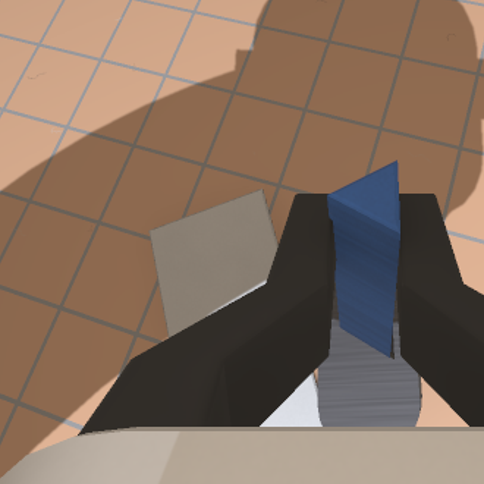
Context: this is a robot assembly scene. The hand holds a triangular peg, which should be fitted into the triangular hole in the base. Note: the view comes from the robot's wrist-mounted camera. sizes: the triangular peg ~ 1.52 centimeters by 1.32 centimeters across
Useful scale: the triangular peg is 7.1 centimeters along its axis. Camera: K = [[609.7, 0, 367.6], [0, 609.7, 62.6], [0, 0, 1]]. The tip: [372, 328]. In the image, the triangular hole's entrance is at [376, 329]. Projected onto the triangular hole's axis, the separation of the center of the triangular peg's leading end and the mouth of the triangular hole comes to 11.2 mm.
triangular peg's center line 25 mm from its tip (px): [373, 292]
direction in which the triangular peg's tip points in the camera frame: [0.00, 0.67, 0.74]
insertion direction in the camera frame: [0.10, 0.42, 0.90]
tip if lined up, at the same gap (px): [373, 328]
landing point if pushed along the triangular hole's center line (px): [376, 329]
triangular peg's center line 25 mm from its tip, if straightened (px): [362, 326]
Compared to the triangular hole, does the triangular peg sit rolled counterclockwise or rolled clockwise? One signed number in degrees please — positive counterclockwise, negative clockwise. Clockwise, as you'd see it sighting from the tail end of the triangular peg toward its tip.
-1
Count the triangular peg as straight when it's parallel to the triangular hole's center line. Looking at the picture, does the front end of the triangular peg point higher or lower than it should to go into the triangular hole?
lower
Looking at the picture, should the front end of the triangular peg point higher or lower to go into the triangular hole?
higher
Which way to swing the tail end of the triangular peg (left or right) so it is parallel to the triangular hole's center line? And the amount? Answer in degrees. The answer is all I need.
6 deg left
